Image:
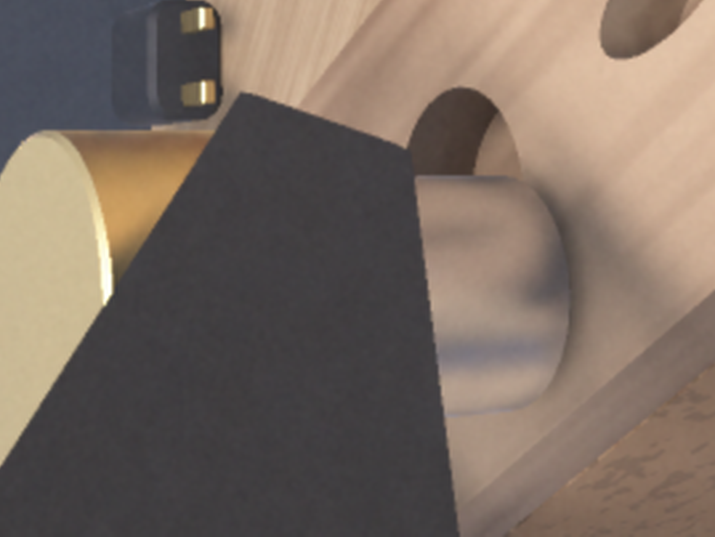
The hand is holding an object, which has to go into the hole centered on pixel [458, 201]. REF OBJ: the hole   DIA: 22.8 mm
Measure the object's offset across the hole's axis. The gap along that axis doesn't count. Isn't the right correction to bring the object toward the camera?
No
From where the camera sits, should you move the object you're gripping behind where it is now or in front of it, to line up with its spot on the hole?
Behind
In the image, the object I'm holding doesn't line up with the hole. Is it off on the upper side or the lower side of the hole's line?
lower
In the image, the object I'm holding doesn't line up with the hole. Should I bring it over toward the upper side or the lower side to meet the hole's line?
upper
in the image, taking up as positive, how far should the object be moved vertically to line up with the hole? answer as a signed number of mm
+9 mm
